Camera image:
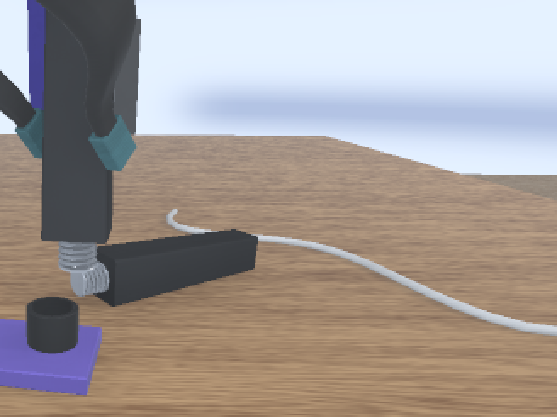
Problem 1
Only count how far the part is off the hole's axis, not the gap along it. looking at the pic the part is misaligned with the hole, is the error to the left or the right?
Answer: to the right

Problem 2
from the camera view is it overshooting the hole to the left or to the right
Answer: to the right

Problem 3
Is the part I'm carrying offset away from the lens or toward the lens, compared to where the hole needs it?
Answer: It's offset away from the lens.

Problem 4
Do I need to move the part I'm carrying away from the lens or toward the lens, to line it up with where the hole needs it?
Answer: I need to move it toward the lens.
